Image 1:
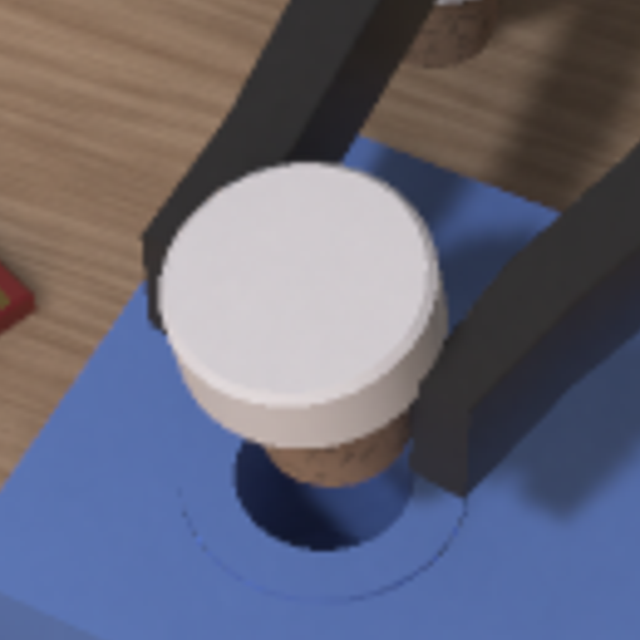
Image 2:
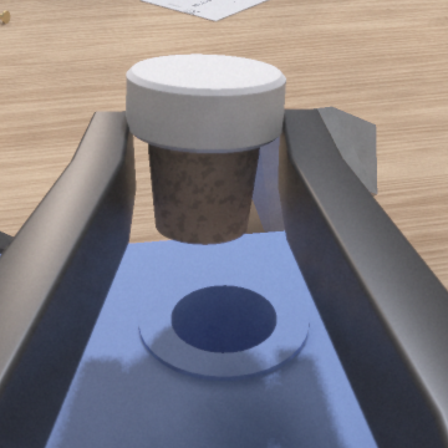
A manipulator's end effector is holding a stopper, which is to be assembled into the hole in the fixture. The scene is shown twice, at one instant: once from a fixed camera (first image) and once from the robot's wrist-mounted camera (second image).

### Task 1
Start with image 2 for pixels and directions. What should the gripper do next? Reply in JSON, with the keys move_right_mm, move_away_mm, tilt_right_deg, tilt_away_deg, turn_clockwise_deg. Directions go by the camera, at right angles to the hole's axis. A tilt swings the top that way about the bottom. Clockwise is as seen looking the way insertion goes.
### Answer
{"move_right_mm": 4.3, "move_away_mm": -3.4, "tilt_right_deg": -2, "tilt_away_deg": -10, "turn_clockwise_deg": 0}
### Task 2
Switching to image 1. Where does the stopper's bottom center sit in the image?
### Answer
(337, 414)
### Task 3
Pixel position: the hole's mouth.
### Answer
(324, 473)
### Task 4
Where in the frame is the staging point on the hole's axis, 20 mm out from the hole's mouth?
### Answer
(322, 377)
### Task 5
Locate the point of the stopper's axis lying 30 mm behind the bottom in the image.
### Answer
(298, 283)
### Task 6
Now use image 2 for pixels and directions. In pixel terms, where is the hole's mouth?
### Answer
(223, 317)
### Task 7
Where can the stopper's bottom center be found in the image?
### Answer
(201, 225)
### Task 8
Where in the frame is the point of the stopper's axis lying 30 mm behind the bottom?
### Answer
(206, 77)
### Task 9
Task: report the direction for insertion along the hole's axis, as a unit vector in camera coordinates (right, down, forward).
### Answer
[0.01, 0.88, 0.47]
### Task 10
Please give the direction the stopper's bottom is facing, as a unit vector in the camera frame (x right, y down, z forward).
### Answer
[-0.03, 0.95, 0.31]
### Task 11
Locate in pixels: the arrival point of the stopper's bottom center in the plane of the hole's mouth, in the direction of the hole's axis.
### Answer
(202, 307)
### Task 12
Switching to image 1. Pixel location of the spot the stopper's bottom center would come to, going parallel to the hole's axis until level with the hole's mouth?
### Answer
(338, 510)
